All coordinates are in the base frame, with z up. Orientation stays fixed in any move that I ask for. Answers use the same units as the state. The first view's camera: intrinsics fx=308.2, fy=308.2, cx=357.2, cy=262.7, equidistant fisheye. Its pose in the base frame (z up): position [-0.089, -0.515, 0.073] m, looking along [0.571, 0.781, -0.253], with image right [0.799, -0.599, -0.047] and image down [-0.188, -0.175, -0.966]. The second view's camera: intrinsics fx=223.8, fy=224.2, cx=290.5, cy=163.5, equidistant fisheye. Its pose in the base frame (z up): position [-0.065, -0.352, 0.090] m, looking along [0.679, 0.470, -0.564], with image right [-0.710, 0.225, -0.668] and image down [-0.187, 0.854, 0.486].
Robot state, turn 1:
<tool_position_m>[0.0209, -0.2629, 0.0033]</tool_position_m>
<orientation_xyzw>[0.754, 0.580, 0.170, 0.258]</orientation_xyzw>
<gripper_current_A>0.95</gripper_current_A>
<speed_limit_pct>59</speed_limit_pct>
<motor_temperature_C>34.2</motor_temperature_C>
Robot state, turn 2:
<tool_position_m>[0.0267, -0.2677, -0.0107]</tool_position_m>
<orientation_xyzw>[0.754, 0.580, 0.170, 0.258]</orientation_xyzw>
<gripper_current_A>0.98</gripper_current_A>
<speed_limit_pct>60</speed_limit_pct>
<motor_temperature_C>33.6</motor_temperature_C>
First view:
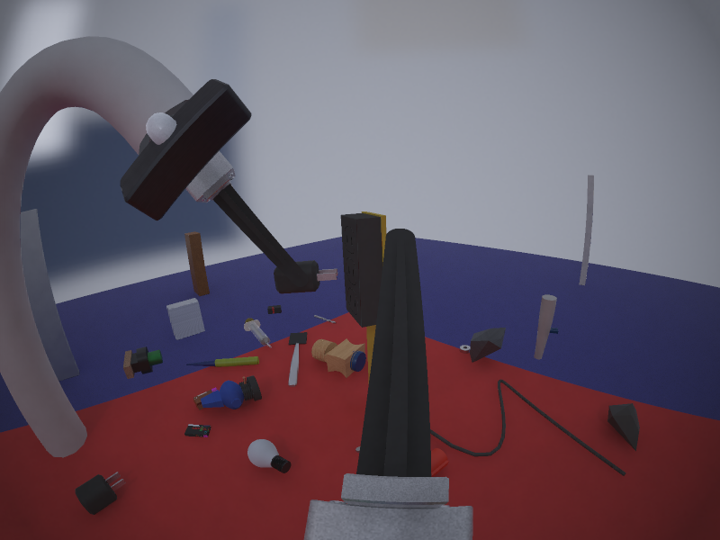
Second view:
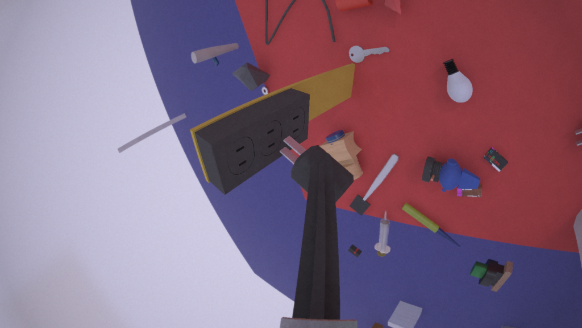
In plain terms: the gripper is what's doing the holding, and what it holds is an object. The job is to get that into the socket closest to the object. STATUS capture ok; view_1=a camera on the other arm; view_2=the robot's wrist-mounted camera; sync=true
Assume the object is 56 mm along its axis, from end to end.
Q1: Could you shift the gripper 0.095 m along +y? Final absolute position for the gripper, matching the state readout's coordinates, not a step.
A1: [0.0267, -0.1727, -0.0107]

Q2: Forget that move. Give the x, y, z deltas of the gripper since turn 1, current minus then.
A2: [0.0058, -0.0048, -0.0140]

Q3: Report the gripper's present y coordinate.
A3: -0.2677 m
